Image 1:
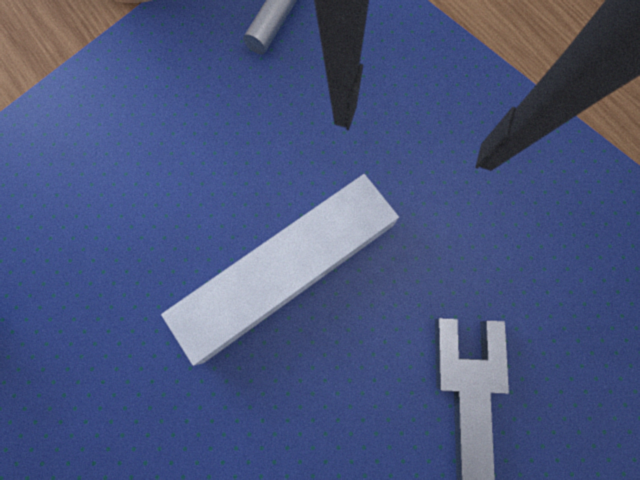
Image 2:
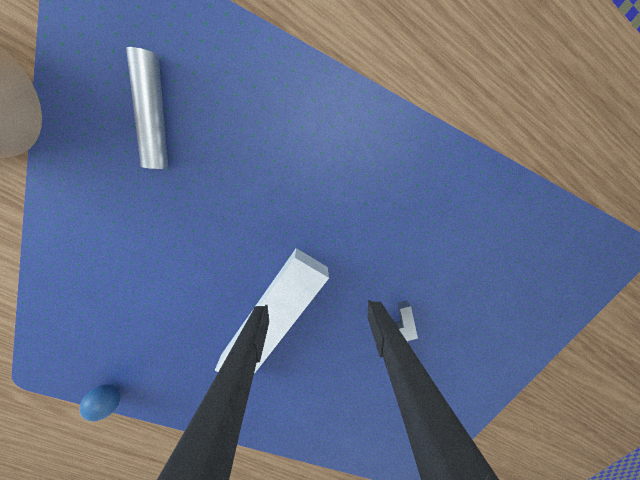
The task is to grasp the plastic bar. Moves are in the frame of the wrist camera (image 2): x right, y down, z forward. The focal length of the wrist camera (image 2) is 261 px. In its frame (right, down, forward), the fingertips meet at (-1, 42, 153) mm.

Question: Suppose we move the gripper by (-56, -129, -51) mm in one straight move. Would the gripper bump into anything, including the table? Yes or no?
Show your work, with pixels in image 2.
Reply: Path of the gripper's tip: (318, 310) to (173, 15)
Height above the table: 86 mm to 86 mm
Nothing is in the way.
Answer: No

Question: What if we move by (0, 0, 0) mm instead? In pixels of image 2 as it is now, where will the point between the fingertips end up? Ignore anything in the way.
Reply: (318, 311)

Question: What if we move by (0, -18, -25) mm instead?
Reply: (318, 287)

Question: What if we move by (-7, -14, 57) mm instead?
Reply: (309, 274)

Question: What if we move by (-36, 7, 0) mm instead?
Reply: (256, 323)

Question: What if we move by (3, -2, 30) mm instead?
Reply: (322, 296)

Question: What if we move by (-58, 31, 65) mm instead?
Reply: (249, 326)

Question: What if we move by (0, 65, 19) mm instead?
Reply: (318, 402)

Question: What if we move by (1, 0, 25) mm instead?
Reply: (320, 300)
